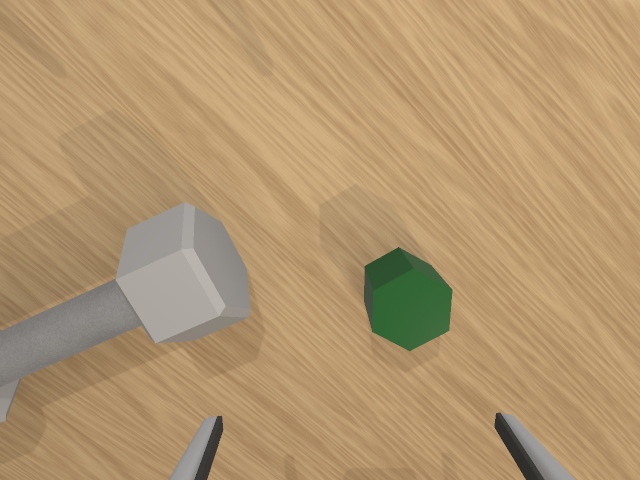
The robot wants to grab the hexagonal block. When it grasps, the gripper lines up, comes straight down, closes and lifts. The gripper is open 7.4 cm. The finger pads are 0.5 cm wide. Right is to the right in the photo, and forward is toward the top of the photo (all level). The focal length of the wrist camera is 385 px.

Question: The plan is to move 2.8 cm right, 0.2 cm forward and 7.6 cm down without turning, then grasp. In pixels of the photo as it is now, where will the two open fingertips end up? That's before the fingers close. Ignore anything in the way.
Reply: (323, 300) and (483, 298)

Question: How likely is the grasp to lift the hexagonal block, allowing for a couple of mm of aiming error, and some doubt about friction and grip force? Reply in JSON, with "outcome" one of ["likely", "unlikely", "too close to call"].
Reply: {"outcome": "likely"}

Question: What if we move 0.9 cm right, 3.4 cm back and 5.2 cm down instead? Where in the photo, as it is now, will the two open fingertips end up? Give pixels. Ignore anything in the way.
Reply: (277, 401) and (451, 399)

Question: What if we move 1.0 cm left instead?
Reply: (188, 423) and (459, 421)

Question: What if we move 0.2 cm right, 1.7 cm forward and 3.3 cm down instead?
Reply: (248, 311) and (463, 308)

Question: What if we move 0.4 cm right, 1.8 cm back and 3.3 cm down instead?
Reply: (259, 399) and (460, 397)

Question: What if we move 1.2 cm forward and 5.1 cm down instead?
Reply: (252, 304) and (440, 302)
